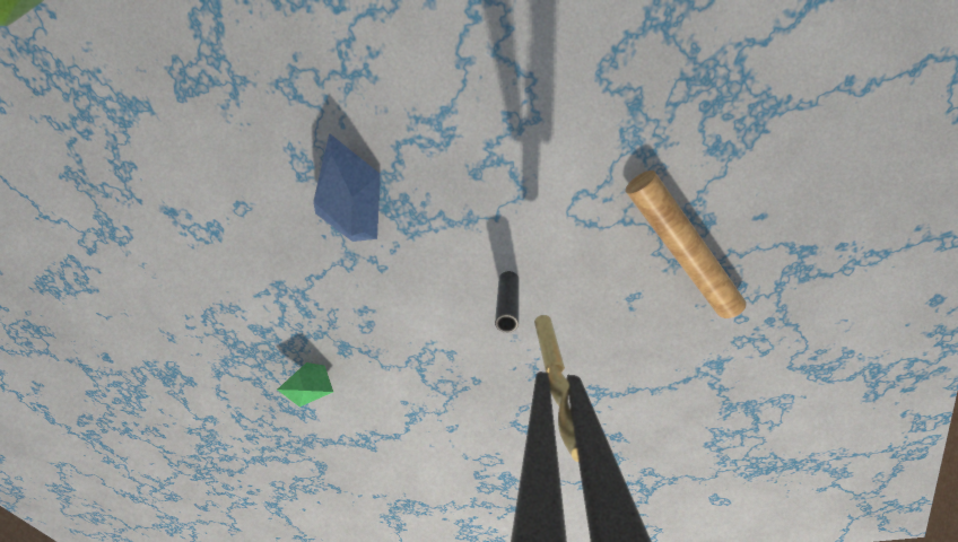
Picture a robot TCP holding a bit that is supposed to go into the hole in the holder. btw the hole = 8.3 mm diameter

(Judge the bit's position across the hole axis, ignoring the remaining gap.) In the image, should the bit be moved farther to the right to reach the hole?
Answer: No
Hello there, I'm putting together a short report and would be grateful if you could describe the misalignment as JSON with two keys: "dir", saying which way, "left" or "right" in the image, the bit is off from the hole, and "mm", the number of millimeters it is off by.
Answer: {"dir": "right", "mm": 17}
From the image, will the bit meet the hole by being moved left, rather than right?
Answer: Yes
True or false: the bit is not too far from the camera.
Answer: True
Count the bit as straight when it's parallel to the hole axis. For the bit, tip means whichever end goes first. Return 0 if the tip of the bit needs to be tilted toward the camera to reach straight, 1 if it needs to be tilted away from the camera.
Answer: 1
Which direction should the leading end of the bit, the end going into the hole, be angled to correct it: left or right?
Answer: right
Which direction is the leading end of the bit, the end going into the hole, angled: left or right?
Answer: left
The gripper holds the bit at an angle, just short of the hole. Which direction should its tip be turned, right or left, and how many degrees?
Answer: Right, 7 degrees
